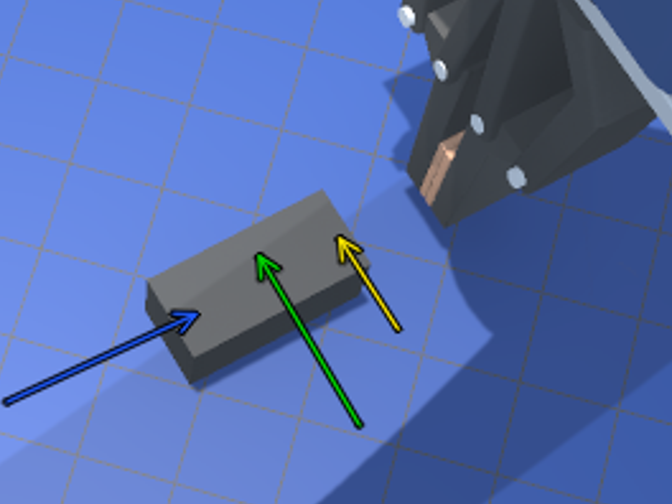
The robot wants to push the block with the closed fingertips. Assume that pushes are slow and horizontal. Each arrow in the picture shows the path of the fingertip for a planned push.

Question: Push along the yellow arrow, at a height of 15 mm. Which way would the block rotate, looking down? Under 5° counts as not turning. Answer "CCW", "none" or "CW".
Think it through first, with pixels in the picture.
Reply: The push goes from (398, 329) to (340, 238).
In the picture, it goes mostly up.
The center of mass is at (255, 287). Projected to the push's height, it's at (257, 279).
The push's line passes right of the center of mass.
Pushing up, right of the center of mass, turns it counterclockwise.
Answer: CCW
